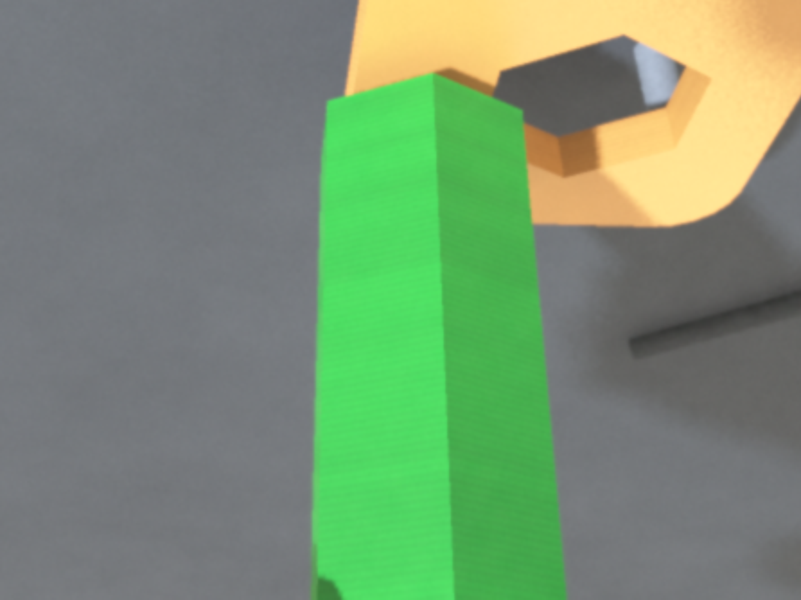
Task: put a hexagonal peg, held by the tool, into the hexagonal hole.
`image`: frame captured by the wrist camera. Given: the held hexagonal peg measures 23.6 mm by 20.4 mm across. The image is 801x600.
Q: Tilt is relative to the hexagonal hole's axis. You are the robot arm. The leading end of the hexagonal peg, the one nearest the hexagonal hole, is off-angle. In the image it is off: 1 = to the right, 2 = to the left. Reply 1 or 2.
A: 1
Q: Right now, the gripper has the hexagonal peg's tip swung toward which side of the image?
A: Right
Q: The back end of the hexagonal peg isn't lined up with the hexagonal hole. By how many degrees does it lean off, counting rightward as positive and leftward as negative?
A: -2°
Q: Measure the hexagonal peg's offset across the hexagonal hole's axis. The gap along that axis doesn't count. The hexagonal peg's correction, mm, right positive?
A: 18.9 mm
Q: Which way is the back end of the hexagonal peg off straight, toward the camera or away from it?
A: Away from the camera, by 2°.
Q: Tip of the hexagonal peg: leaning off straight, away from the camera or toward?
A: Toward
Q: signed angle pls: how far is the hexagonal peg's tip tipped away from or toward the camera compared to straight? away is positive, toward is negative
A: -2°
